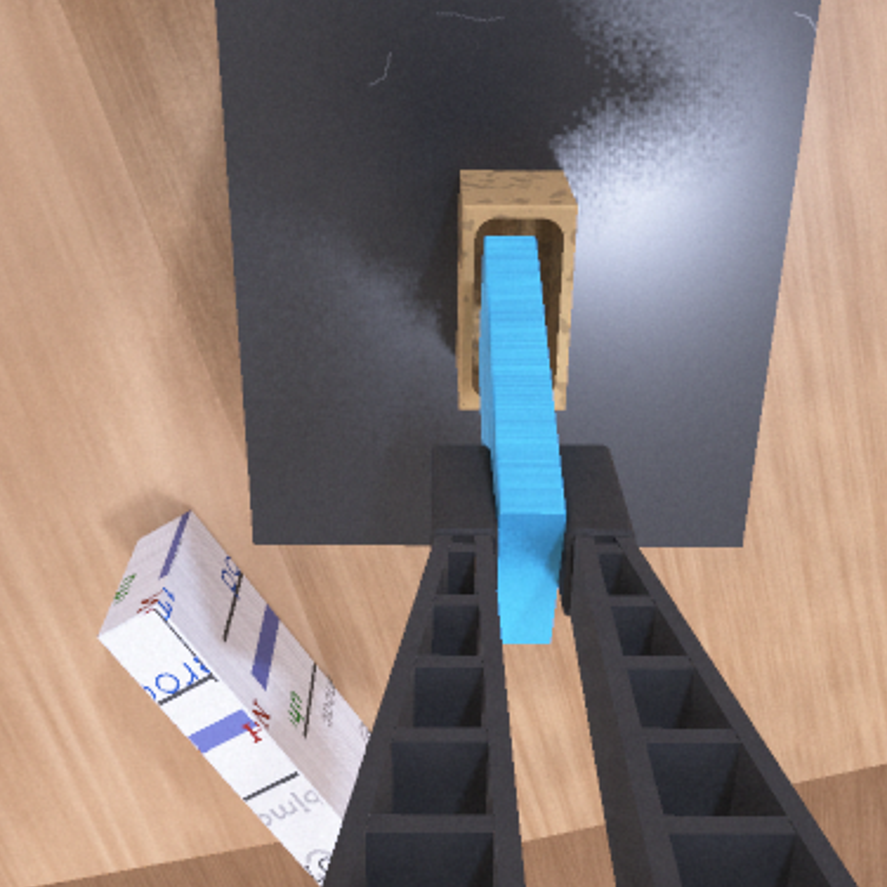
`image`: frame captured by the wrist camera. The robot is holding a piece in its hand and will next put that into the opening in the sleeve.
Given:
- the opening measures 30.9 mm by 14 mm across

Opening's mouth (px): x=516, y=312
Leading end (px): x=505, y=303
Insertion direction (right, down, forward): [0.00, -0.46, 0.89]
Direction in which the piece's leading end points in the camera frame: [0.00, -0.71, 0.71]
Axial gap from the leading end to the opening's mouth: 5.5 mm
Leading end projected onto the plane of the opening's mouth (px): x=504, y=292
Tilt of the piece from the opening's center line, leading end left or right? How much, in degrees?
Right, 3 deg
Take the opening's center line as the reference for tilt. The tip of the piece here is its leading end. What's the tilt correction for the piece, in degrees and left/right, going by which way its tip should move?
3° left
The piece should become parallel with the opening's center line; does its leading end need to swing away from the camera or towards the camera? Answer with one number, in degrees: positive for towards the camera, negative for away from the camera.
-17
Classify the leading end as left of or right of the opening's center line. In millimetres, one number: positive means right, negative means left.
-1.4
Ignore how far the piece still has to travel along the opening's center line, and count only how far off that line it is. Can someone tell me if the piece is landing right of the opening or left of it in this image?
It's landing left of it.
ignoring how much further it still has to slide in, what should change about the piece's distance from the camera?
make it farther
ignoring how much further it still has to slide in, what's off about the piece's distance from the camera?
it's too close
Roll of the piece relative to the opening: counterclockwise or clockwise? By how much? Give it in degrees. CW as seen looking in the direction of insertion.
0 deg
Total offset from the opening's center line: 4.0 mm
